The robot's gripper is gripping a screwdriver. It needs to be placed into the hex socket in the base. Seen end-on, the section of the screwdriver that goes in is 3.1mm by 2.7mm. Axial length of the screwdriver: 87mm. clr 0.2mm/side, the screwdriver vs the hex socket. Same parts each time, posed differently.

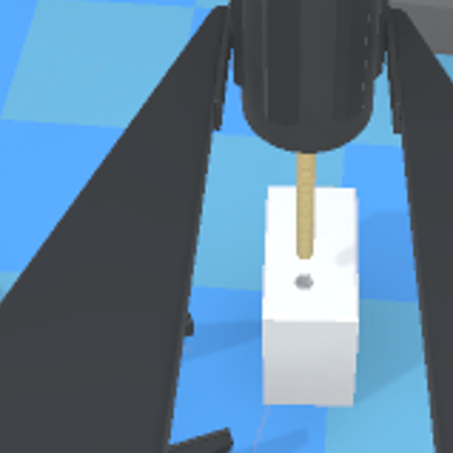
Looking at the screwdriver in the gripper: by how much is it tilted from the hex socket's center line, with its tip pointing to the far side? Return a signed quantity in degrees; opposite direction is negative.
0

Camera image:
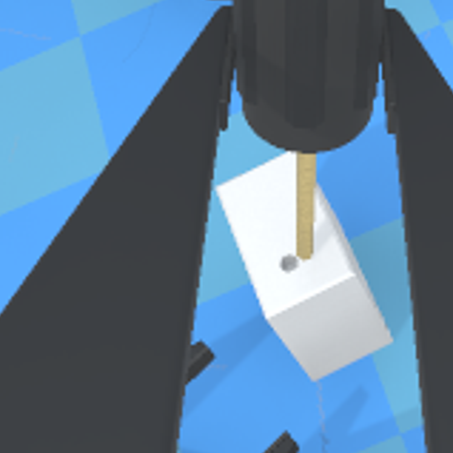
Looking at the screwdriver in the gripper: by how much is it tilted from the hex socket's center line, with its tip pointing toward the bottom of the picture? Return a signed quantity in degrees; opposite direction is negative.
8

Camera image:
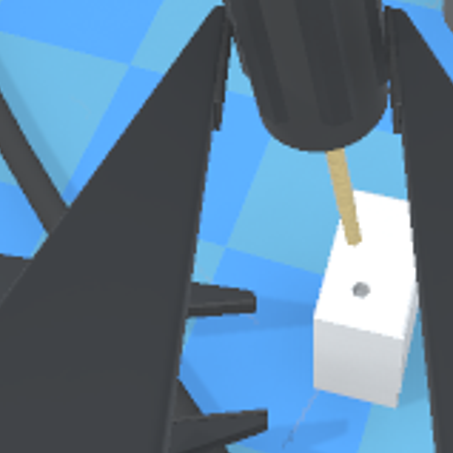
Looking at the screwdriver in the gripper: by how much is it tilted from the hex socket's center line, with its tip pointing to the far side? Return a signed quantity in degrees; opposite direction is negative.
-1

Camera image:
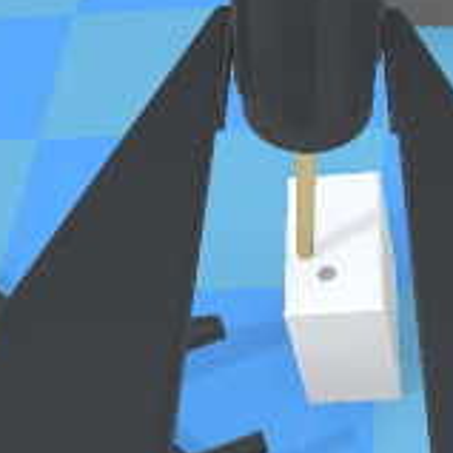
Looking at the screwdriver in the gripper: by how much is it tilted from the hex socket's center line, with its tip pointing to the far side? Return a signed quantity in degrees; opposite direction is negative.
2

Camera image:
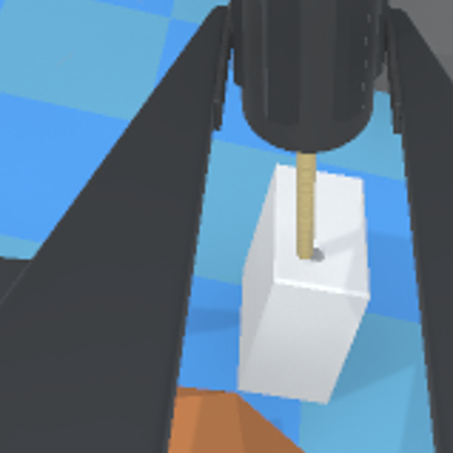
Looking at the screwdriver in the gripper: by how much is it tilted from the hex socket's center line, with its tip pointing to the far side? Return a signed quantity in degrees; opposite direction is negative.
12

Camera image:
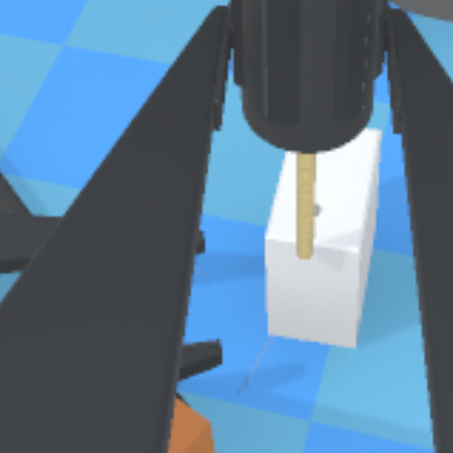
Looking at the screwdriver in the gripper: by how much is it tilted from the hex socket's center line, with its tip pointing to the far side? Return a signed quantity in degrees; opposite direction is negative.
2

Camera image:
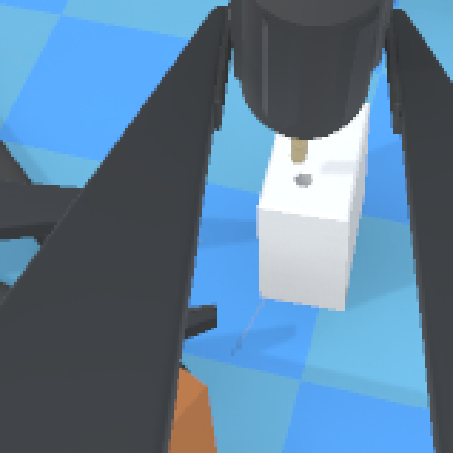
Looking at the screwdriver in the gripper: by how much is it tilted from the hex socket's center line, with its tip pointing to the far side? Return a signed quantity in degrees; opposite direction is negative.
20

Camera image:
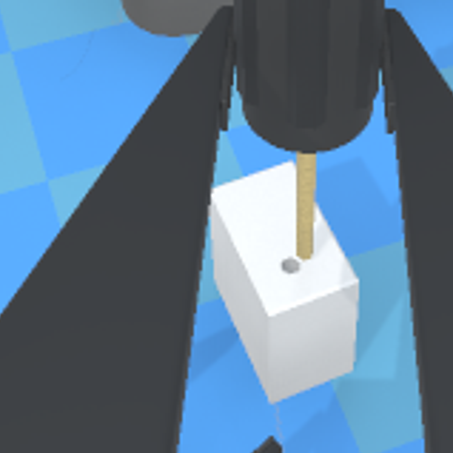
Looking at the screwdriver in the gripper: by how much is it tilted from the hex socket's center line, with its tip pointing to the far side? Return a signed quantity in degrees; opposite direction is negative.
0
